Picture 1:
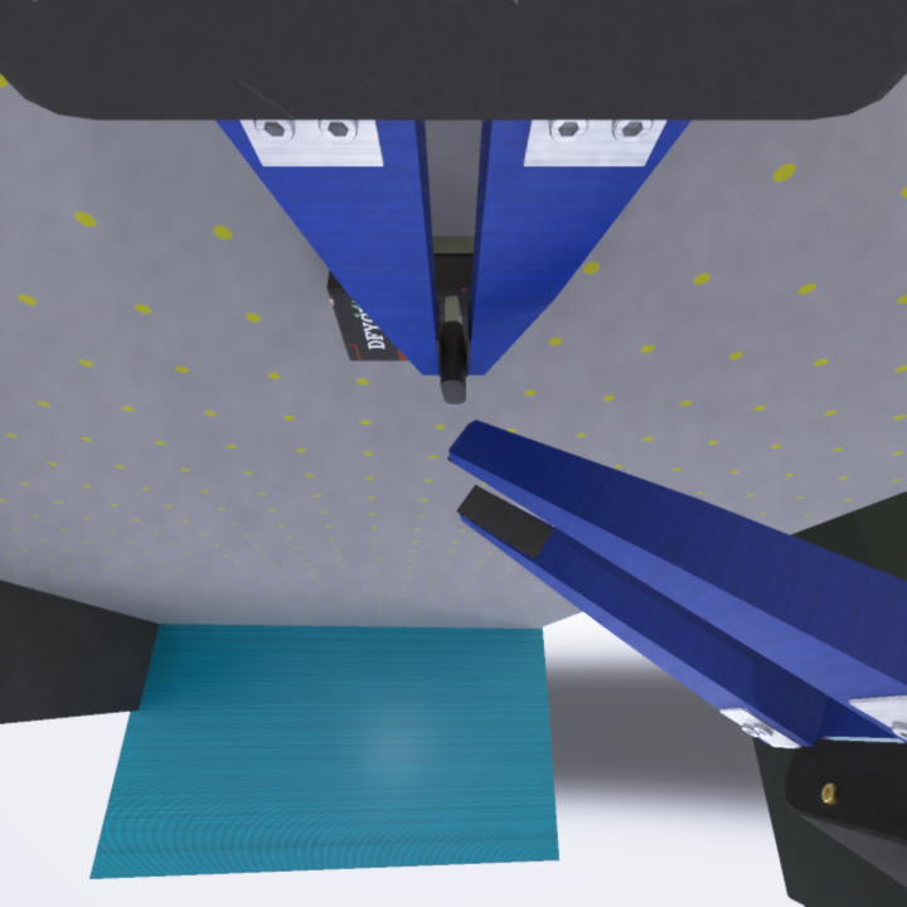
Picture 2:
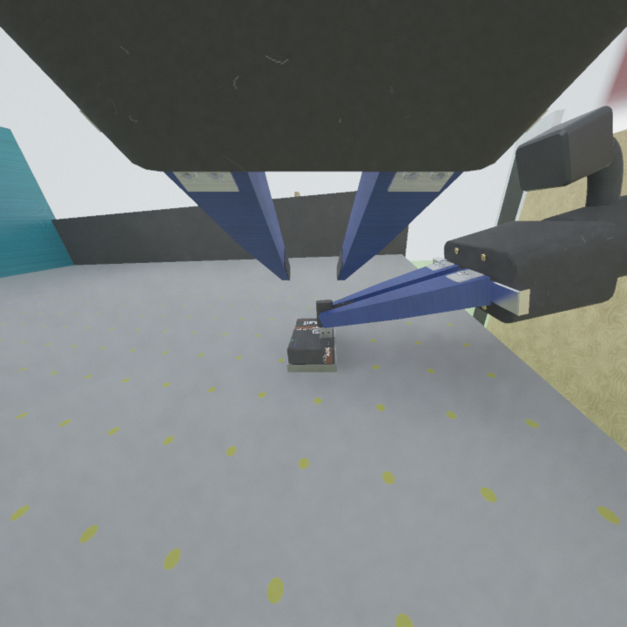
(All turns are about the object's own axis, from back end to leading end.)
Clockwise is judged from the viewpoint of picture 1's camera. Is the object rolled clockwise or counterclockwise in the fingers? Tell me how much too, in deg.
counterclockwise, 8°
